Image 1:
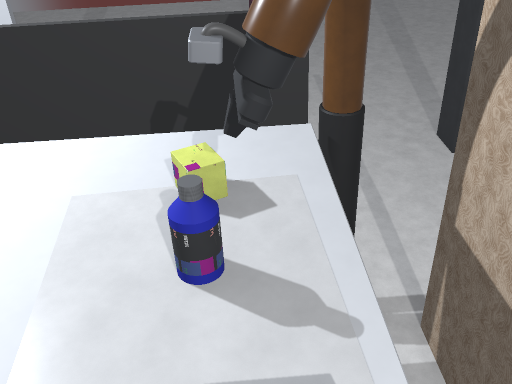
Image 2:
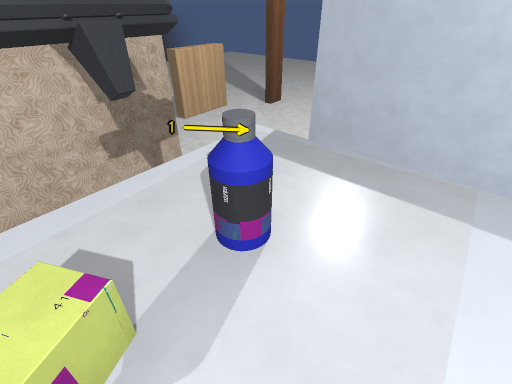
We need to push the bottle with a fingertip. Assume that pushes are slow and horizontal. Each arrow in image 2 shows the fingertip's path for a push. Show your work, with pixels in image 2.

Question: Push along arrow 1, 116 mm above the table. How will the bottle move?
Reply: Center of mass: (241, 190)
Path: (185, 127) to (246, 130)
The push is 116 mm up, and the edge of the base is 30 mm past the center of mass.
Tipping takes table friction over about 0.3, and most tables have more.
Answer: It starts to tip over.
